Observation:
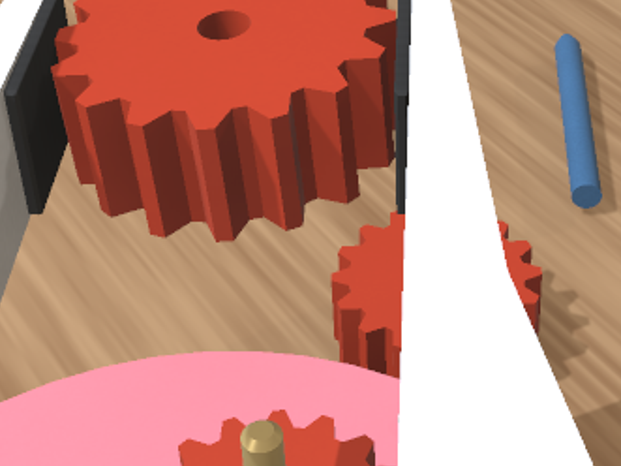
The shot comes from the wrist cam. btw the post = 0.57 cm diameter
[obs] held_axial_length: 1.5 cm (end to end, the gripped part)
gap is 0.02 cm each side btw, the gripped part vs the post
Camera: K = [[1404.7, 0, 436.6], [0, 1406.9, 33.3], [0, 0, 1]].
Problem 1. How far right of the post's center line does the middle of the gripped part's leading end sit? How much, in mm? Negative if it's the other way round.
1

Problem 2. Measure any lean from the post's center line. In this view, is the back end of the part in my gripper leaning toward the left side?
Yes

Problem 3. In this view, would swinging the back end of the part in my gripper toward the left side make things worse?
Yes

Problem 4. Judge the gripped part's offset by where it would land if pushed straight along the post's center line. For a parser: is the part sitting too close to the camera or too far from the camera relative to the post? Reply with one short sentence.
It is too far from the camera.

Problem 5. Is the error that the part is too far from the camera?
Yes

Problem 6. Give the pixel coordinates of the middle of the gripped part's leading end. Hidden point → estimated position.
x=240, y=131

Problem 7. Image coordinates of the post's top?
x=261, y=430

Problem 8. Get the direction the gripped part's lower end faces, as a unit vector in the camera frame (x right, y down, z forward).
[0.05, 0.83, 0.55]

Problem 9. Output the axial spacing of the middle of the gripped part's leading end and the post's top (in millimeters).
45 mm

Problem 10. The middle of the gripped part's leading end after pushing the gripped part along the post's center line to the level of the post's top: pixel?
x=266, y=392

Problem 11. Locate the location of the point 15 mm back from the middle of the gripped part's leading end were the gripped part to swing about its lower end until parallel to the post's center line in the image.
x=230, y=26

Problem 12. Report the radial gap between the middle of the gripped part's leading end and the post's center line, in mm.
7 mm
